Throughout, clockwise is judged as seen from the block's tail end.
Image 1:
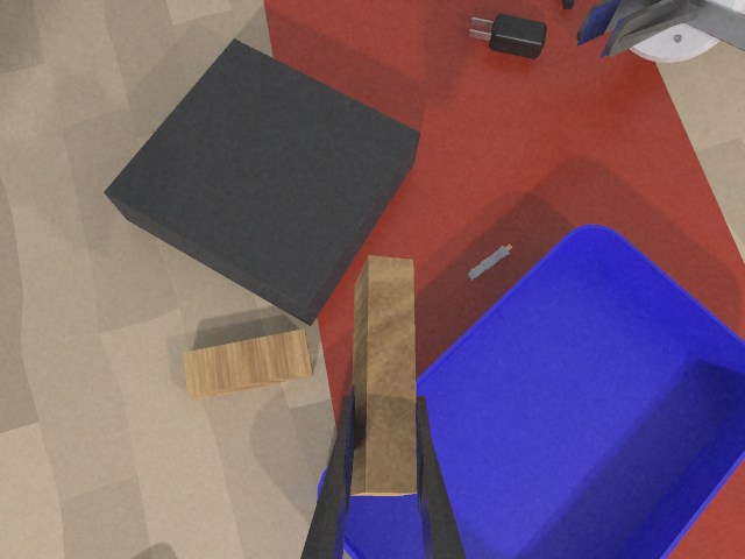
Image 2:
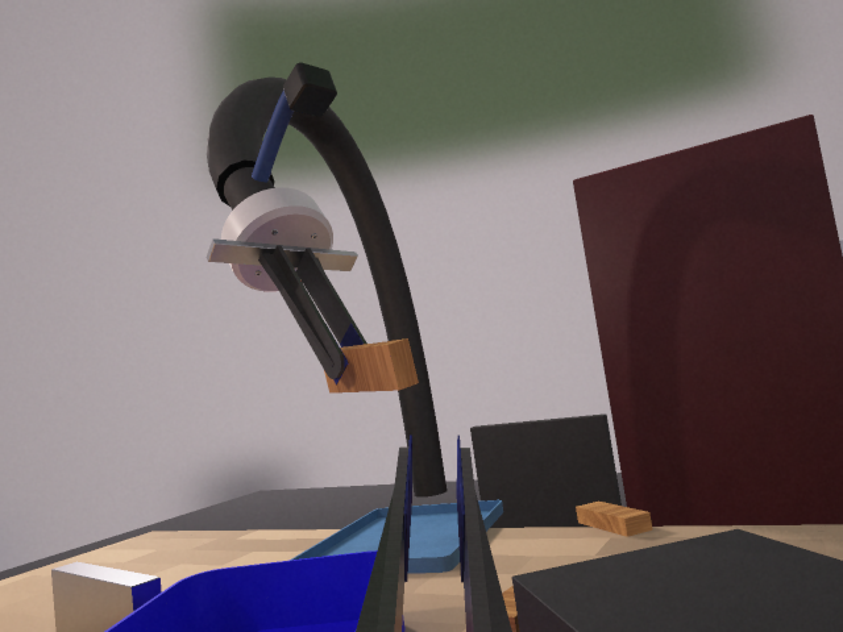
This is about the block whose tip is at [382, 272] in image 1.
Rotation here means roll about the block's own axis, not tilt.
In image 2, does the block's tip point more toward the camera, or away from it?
Toward

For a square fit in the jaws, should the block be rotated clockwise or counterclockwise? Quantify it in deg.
Counterclockwise, 13°
